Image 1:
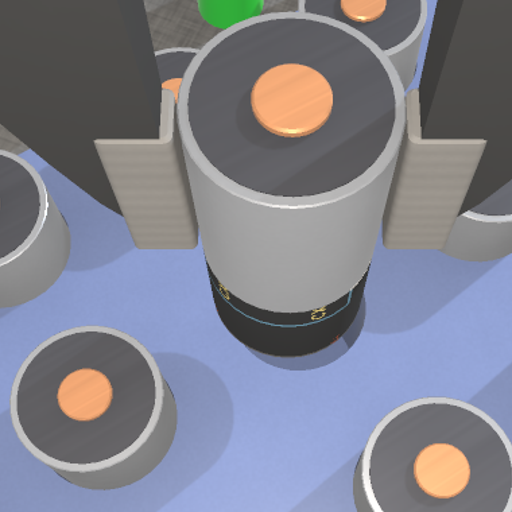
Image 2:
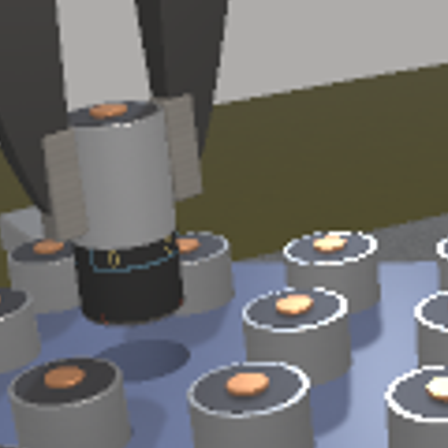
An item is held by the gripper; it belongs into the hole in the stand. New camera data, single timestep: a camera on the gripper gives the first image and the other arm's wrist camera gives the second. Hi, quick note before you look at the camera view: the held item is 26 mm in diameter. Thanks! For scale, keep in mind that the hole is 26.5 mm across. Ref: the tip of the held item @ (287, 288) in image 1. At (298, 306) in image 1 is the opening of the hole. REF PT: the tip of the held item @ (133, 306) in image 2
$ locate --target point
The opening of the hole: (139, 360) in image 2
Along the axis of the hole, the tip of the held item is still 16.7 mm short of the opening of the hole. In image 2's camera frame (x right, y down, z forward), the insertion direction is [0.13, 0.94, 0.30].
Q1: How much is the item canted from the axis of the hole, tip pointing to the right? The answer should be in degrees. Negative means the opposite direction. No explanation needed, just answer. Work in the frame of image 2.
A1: -1.2

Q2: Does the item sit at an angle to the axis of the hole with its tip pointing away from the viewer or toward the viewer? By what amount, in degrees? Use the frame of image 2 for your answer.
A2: Away, 0.4°

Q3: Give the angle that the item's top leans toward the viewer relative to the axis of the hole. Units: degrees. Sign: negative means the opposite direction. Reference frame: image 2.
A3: +0.4

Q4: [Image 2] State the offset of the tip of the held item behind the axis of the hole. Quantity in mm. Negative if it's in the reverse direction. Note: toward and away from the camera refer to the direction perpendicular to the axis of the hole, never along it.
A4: -4.3

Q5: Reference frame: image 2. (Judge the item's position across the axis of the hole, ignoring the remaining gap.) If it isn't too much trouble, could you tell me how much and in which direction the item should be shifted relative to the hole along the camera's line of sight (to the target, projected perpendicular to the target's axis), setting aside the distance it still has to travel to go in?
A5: 4.3 mm away from the camera
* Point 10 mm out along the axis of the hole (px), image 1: (298, 284)
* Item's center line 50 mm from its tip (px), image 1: (291, 103)
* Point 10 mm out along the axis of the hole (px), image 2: (134, 325)
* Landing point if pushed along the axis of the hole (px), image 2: (142, 366)
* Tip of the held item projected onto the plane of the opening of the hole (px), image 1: (287, 325)

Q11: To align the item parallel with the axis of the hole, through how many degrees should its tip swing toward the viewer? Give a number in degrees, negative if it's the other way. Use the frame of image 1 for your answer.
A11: +1.0
